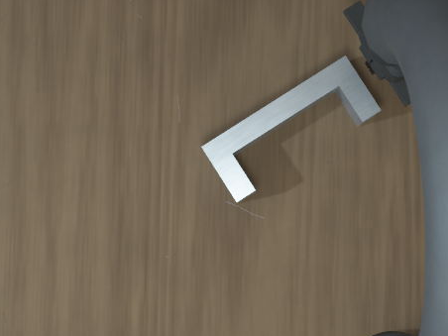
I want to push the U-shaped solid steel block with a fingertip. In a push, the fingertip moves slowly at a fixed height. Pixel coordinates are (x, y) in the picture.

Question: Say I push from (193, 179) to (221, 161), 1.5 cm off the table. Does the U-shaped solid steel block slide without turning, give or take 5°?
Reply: Yes.
